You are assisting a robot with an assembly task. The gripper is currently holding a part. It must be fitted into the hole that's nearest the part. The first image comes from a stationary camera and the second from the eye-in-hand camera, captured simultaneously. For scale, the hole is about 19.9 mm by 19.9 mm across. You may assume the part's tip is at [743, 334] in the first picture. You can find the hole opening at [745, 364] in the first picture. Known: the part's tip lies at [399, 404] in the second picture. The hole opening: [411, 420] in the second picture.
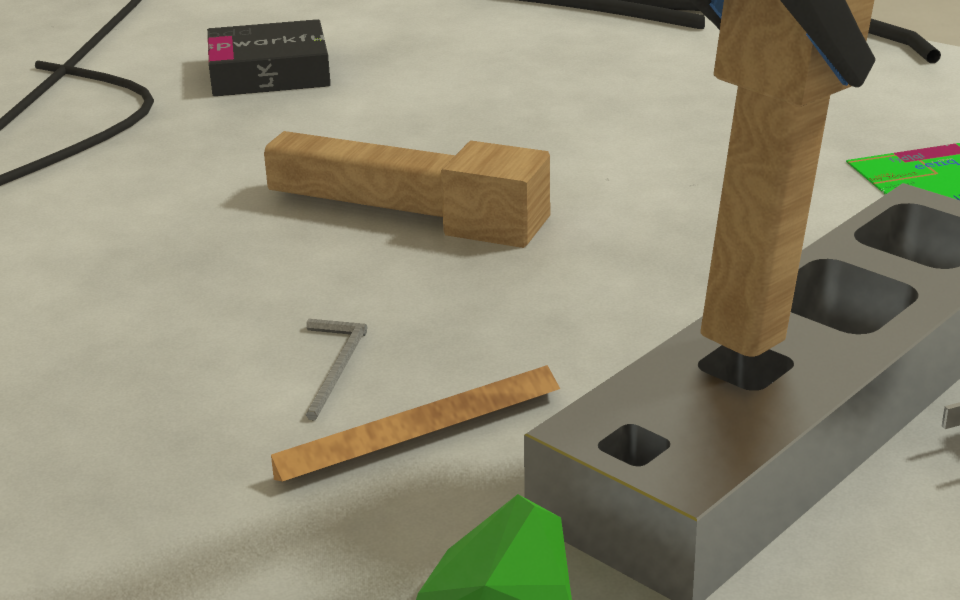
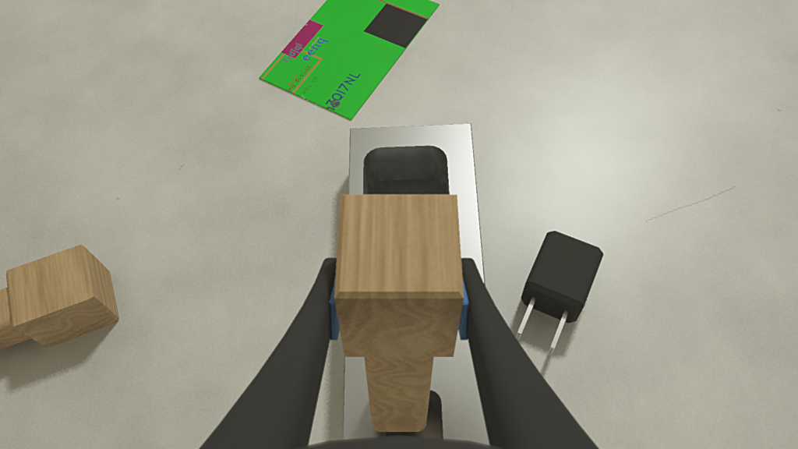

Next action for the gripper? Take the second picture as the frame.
Tilt the part's top 2° left and 5° down in the image, pivoting on its leading end. Shift the part 0.40 cm right and 0.39 cm down in the image. Then guide it straight in.
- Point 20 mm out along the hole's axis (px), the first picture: [750, 296]
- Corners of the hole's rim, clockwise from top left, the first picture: [690, 366], [735, 335], [800, 361], [756, 394]
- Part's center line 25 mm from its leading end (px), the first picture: [757, 247]
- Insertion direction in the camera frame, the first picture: [0.03, 0.87, 0.50]
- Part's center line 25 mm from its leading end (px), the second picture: [399, 376]
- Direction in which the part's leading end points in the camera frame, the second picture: [0.00, 0.56, 0.83]
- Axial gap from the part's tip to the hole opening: 0.54 cm
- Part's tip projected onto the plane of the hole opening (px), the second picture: [399, 408]
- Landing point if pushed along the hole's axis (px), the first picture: [741, 352]
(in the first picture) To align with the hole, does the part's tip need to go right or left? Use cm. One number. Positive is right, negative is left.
0.12
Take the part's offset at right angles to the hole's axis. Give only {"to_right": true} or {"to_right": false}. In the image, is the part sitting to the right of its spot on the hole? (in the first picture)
{"to_right": false}
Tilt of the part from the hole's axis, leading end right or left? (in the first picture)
Left
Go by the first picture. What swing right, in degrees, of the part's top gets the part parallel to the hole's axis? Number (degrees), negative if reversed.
-5
